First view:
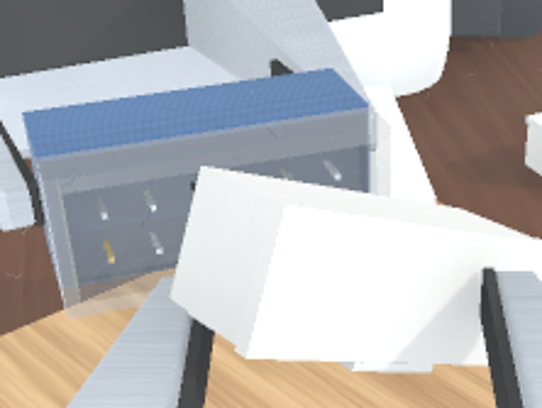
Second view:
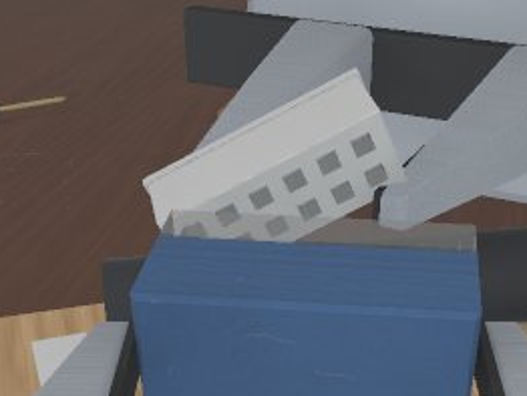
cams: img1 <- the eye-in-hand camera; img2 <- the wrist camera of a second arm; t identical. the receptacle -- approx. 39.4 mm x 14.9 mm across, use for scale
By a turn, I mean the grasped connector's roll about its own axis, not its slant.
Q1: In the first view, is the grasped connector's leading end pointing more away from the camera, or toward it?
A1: away

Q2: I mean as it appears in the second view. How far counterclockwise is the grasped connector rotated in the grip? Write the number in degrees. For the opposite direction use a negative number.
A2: +21
